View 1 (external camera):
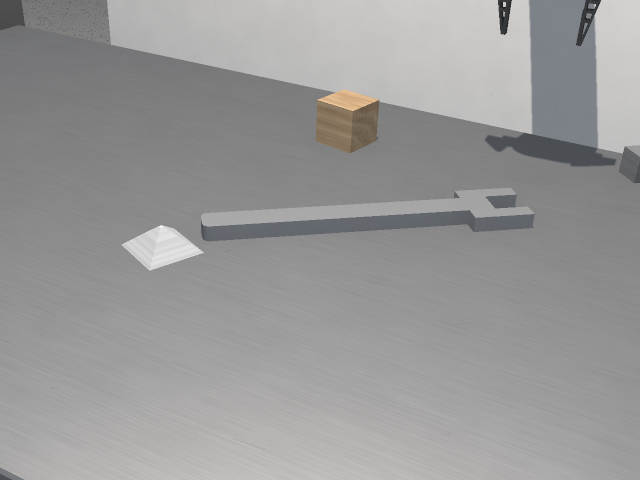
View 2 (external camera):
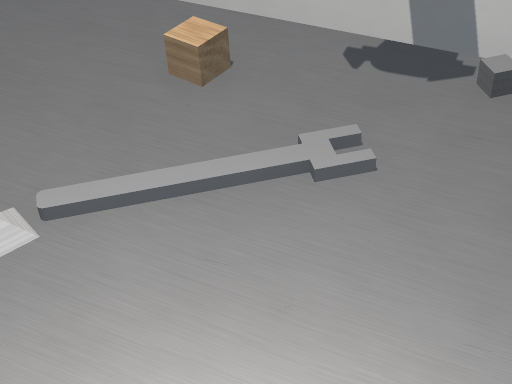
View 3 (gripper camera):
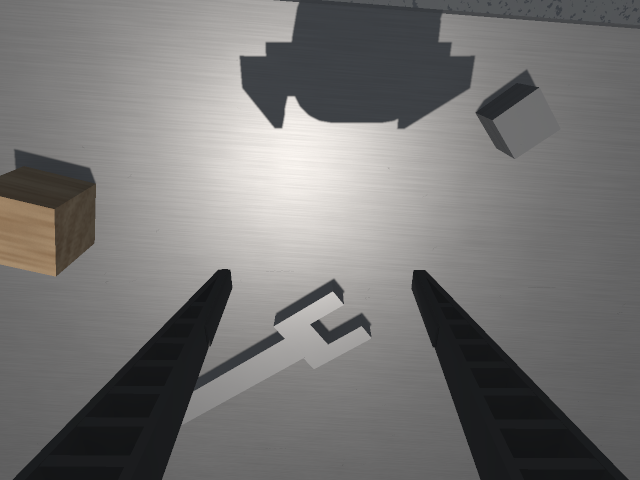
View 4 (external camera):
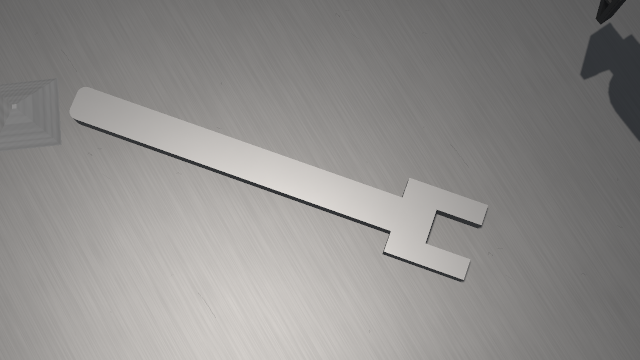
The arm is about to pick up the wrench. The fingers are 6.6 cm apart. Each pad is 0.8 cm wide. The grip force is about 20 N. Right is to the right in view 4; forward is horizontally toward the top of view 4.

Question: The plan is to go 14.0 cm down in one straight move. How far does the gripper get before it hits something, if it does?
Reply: About 13.2 cm
